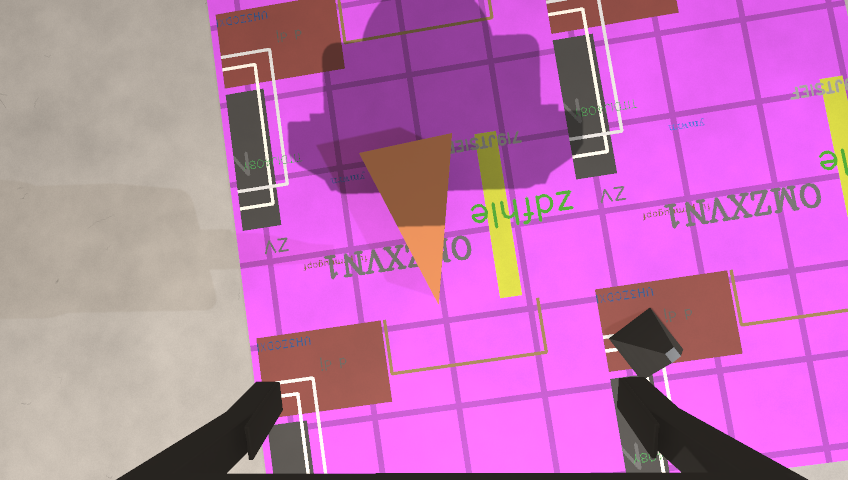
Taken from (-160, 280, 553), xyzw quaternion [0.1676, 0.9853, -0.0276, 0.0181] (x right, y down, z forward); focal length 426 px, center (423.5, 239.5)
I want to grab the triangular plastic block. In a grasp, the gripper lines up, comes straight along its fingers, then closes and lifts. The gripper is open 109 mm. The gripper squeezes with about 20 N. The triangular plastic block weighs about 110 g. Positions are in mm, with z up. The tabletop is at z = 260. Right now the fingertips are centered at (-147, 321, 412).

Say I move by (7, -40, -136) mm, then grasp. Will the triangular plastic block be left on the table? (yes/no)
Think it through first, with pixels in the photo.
Open fingertips: (331, 274) and (498, 271)
Their height above the table: 16 mm
Way in: clear.
The fingers overlap it by 28 mm from their tips.
Width at the pads: 13 mm
Once gripped, the pads press on it about 15° from head-on.
Weight: about 110 g
Center of mass: (418, 201)
The pads can hold that.
Answer: no

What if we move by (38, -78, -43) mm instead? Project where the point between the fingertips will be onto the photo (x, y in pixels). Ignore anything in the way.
(305, 218)

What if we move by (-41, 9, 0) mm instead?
(575, 379)
